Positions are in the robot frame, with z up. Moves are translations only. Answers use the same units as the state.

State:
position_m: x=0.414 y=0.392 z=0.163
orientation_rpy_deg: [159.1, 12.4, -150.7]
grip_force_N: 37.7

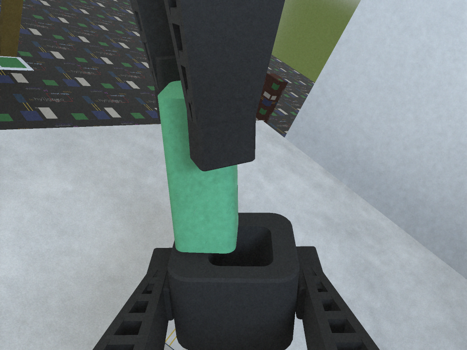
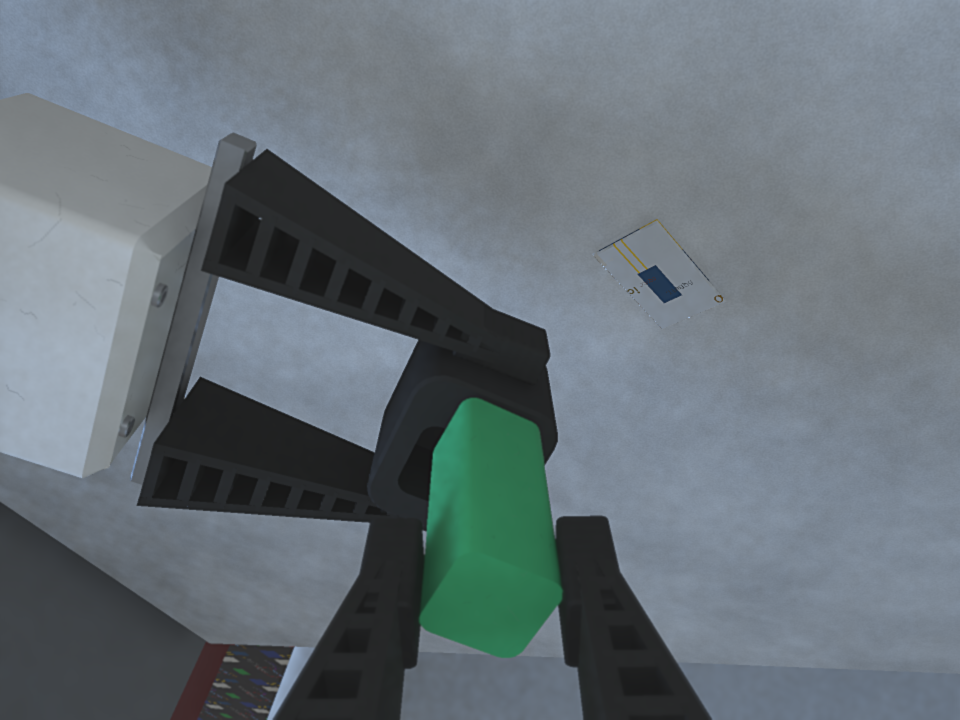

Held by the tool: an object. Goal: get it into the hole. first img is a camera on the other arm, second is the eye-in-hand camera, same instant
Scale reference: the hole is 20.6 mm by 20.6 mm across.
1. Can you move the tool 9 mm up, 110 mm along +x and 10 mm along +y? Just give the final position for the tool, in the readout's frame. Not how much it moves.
x=0.524 y=0.402 z=0.172

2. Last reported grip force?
37.7 N
